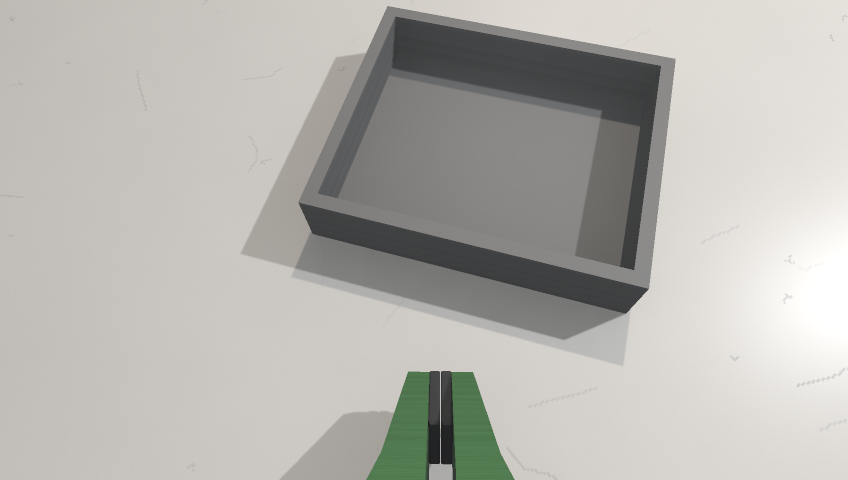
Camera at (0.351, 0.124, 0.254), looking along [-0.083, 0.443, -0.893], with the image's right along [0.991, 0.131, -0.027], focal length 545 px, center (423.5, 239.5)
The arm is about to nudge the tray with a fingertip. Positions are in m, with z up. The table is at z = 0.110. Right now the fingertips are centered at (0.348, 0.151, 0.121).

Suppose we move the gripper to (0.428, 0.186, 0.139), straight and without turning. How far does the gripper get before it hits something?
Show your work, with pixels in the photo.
Path of the gripper's tip: (440, 390) to (808, 263)
Height above the table: 0.011 m to 0.029 m
Nothing is in the way.
Answer: All the way
